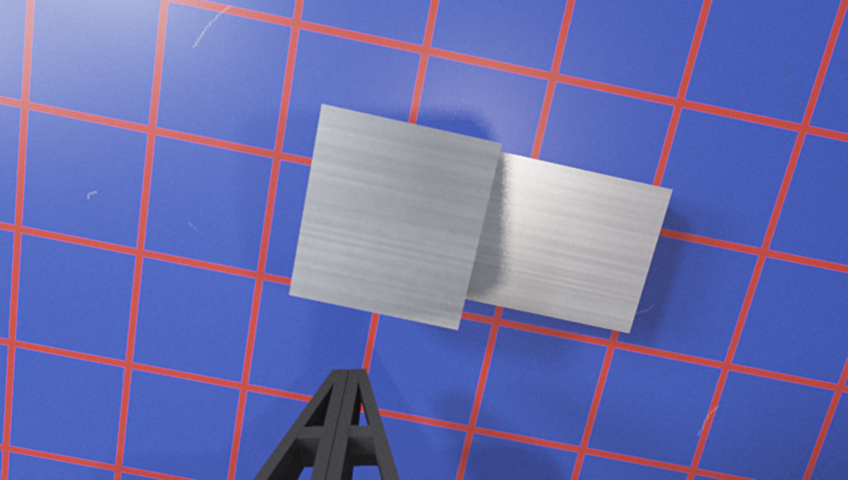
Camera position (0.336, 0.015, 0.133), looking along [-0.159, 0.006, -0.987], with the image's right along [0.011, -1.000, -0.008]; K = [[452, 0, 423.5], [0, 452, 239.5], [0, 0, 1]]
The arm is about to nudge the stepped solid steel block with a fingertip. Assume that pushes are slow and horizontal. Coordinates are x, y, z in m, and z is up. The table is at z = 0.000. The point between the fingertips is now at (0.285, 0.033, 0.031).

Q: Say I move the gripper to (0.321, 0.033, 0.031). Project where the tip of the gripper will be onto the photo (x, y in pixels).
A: (348, 232)

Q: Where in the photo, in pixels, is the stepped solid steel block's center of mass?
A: (456, 221)

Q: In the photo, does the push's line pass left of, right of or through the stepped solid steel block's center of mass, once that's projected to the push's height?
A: Left of it

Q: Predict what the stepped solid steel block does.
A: It slides, and turns clockwise by about 20° (seen from above).

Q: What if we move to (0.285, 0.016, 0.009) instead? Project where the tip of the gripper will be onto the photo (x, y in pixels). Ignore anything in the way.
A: (422, 345)

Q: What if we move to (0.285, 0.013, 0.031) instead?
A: (431, 380)
